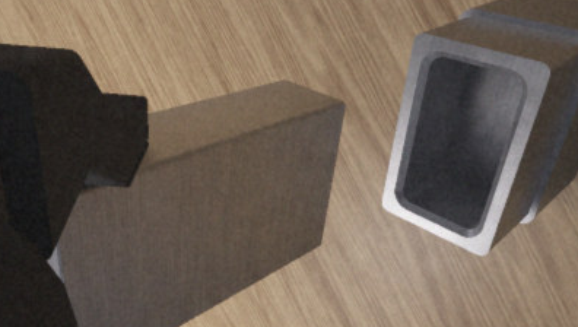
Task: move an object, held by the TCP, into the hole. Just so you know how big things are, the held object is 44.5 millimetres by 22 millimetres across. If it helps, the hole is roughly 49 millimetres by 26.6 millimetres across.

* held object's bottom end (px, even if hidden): (302, 165)
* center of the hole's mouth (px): (451, 149)
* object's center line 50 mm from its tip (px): (157, 225)
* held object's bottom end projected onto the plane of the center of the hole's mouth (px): (378, 127)
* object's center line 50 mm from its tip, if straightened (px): (158, 238)

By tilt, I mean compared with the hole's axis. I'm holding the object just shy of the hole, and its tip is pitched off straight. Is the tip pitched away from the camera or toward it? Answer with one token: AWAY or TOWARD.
AWAY

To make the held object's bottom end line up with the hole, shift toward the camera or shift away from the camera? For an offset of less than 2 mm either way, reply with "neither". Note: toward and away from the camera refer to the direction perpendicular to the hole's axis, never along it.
toward

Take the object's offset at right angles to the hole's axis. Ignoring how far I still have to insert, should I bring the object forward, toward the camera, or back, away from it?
I should bring it forward.

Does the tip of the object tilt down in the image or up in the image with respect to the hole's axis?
down

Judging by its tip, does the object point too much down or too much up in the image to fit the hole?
down
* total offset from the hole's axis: 25.2 mm
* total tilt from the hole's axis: 4°
